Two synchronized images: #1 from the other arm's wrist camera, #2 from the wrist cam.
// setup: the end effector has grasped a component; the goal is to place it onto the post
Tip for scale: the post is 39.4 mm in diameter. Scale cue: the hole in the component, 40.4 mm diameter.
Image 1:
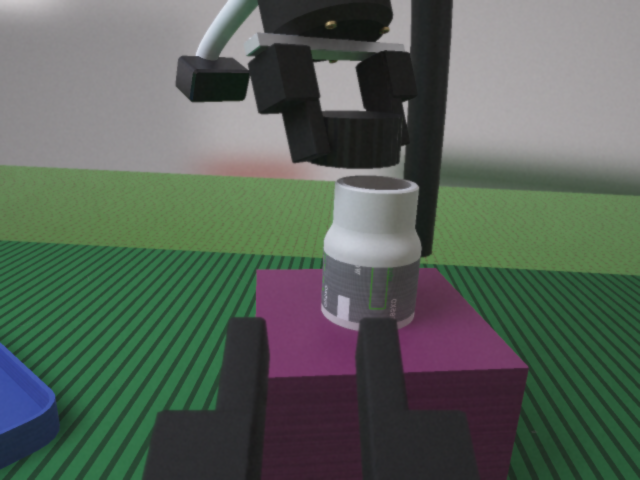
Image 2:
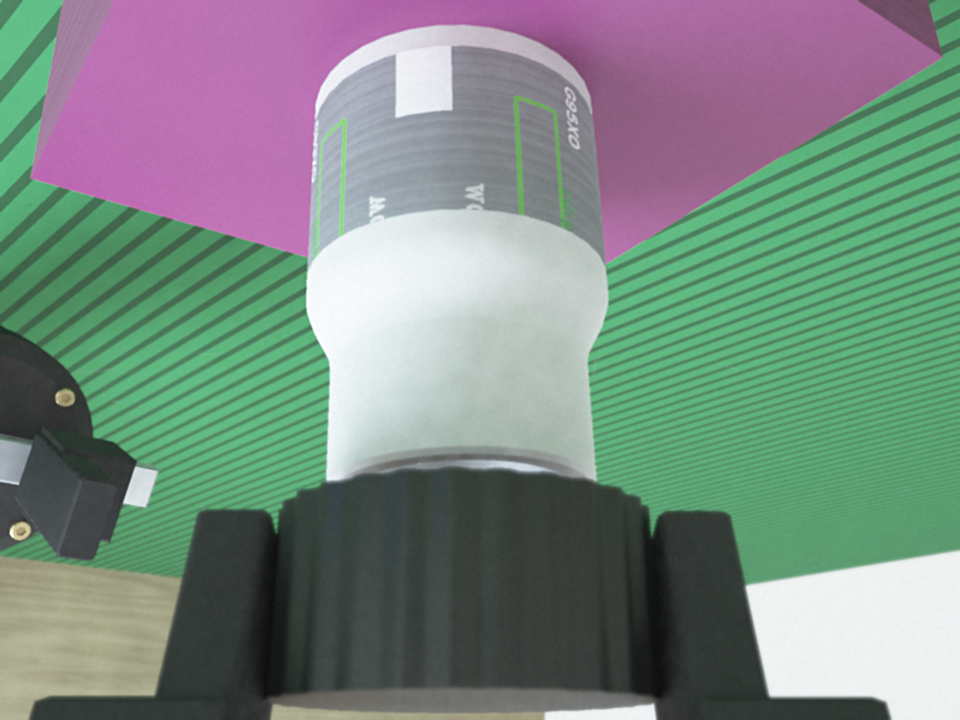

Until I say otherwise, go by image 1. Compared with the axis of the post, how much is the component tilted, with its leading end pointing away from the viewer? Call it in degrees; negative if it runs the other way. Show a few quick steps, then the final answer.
If it were straight, the component would be seen about 82° from end-on
It's seen about 80° from end-on
Its back end leans 82 - 80 = 2° toward the viewer, so its leading end points away from the viewer
So: 2

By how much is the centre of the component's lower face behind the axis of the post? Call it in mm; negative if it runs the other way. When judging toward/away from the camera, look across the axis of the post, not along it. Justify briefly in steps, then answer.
Image 1: leading end at (352, 160), post at (376, 182)
Image 2: leading end at (465, 519), post at (462, 492)
Let g be the gap along the axis, d the offset away from image 1's camera, and s the offset to the right in image 1
s ≈ -12.5 mm
In image 1 it looks 10.3 mm out along the axis: 0.98 g + 0.19 d + 0.01 s = 10.3
In image 2 it looks 0.3 mm across the axis (right is positive): 0.73 d + 0.69 s = 0.3
Solving: g = 8.3 mm, d = 12.2 mm
So: 12.2

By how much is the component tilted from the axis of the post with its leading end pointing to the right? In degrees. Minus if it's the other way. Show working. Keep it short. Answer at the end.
Leading end at (352, 160)
20 mm back along its center line: (354, 118)
If it were straight, that would be at (354, 118)
The difference has a component of 0.7 px to the left
At about 2.09 px/mm, that's 0.7 / 2.09 = 0.3 mm
Its back end leans asin(0.3 / 20) = 1° that way, so its leading end points to the right
So: 1

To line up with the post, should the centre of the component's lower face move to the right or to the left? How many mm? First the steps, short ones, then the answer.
Leading end at (352, 160), post at (376, 182)
Gap along the axis ≈ 8.2 mm
Pushed straight on, it lands at (351, 176)
Its miss has a component of 25.8 px to the left
Scale that way ≈ 2.07 px/mm
Offset = 25.8 / 2.07 = 12.5 mm
So: 12.5 mm right
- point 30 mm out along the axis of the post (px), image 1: (381, 117)
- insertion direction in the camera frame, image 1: [-0.04, 0.95, 0.31]
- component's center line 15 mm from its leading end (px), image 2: (464, 641)
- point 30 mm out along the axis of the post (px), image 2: (466, 709)
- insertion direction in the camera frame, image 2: [-0.03, -0.92, 0.39]
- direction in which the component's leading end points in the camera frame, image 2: [0.00, -0.92, 0.39]
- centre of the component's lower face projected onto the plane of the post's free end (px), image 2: (463, 456)
